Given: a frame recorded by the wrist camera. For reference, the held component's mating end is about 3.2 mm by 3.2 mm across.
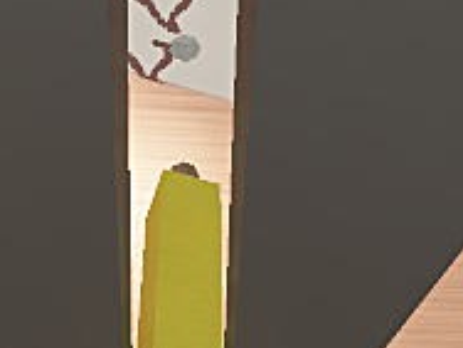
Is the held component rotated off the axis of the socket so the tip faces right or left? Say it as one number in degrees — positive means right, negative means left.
0.5

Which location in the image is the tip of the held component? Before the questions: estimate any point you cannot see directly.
(183, 174)

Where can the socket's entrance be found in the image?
(185, 48)

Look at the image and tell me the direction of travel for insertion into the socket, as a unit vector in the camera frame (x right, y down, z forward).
[0.03, -0.66, 0.75]

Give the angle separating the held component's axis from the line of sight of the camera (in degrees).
32.9

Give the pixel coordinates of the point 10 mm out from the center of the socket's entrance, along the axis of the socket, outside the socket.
(184, 86)

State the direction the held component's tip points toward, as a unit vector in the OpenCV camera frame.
[0.04, -0.66, 0.75]

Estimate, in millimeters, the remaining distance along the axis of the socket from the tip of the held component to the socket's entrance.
30 mm

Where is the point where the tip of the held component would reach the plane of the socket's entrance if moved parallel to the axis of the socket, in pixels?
(185, 49)

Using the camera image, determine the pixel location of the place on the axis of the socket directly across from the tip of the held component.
(183, 174)

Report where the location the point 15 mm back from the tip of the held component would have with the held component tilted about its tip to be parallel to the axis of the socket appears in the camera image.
(182, 255)
